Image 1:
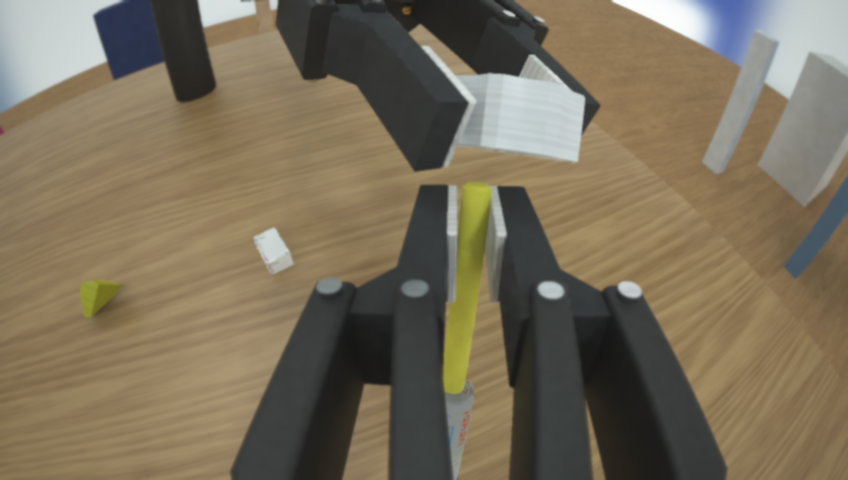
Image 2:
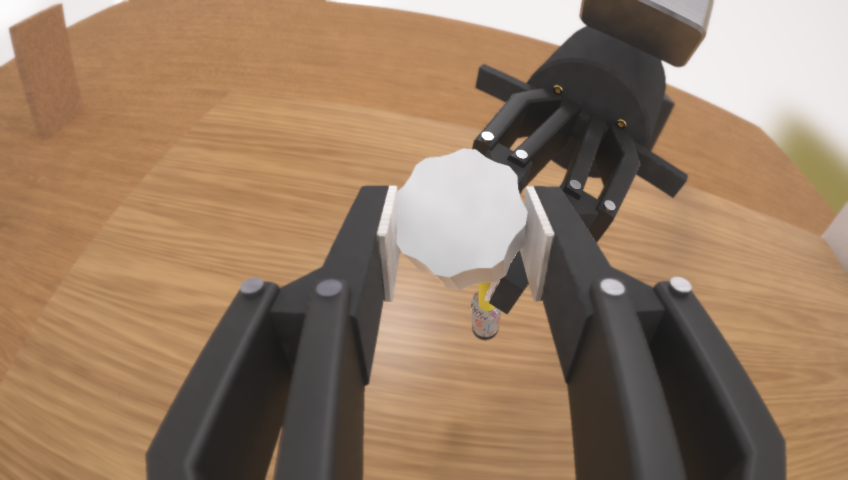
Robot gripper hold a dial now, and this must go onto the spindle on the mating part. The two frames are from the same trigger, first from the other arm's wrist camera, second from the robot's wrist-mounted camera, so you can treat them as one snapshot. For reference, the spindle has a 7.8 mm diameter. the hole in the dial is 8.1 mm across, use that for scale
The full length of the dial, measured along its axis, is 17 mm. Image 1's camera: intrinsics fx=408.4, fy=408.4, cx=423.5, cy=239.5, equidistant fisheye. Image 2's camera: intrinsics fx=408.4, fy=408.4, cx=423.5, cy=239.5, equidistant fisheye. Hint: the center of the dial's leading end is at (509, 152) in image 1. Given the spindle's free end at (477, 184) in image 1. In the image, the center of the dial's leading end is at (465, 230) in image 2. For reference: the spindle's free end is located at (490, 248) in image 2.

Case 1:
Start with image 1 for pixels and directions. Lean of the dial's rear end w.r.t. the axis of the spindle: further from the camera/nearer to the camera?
Further
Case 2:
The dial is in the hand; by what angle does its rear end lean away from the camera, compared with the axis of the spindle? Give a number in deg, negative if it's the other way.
7.8
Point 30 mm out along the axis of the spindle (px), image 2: (493, 201)
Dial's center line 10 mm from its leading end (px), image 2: (461, 218)
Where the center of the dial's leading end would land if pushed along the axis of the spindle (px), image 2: (466, 242)
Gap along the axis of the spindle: 8.9 mm
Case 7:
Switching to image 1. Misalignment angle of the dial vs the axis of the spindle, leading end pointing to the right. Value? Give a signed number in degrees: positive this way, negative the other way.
-1.0
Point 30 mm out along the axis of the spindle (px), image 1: (489, 68)
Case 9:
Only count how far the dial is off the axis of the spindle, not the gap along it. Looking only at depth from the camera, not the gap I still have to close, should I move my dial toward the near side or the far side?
Toward the near side.
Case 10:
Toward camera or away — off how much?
3.0 mm away from the camera.
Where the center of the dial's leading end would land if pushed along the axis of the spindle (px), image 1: (505, 185)
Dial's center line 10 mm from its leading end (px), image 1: (513, 115)
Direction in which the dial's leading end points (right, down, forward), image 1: [-0.11, 0.97, 0.21]
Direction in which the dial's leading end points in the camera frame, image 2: [0.23, 0.31, 0.92]
